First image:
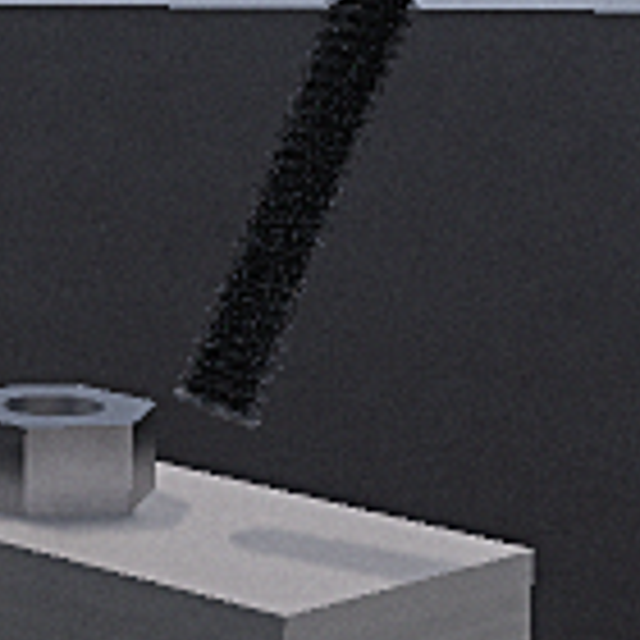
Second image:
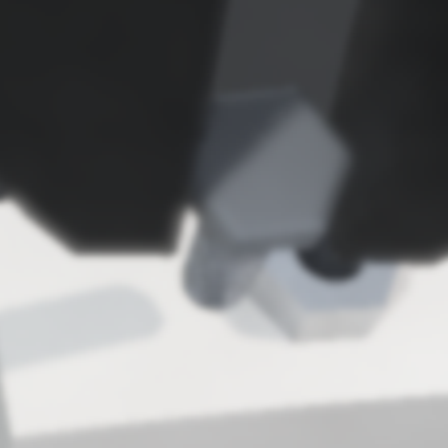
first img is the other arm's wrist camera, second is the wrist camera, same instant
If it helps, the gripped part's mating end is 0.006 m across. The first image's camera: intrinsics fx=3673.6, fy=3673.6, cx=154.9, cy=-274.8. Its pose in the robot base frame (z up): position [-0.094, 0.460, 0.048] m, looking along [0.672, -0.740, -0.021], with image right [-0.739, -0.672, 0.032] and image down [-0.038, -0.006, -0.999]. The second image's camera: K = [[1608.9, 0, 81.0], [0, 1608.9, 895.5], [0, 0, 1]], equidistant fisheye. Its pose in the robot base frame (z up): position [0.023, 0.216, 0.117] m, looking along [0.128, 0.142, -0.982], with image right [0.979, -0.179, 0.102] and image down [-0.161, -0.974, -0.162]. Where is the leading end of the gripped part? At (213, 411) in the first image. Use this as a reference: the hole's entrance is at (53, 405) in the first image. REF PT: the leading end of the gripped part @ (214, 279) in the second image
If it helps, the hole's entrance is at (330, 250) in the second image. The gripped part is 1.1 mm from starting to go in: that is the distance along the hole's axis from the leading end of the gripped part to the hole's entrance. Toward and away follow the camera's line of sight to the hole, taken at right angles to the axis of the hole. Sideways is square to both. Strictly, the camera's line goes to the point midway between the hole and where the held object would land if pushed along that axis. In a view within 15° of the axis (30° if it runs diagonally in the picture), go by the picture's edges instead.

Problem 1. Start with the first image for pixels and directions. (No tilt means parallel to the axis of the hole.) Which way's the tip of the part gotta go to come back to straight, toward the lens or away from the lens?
Away

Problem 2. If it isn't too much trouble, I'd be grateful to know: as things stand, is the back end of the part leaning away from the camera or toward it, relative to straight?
Away

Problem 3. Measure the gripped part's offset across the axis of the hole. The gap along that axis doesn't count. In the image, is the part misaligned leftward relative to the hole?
No

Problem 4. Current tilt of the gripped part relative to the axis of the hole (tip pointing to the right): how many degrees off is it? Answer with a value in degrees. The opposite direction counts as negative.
-19.9

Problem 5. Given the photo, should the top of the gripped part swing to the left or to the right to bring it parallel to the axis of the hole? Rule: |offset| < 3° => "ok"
left

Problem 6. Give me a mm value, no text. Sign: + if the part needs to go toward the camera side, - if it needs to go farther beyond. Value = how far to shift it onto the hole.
-5.7
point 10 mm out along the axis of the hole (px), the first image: (58, 253)
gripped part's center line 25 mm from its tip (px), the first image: (355, 47)
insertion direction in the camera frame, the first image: [-0.03, 1.00, 0.02]
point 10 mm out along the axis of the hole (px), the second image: (358, 189)
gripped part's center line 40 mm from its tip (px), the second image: (267, 164)
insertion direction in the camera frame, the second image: [-0.10, 0.16, 0.98]
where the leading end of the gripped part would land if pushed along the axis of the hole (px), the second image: (211, 286)
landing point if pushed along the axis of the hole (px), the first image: (212, 429)

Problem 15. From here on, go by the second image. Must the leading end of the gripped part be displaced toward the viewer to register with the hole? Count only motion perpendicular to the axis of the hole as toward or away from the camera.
no

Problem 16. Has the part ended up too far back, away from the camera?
No
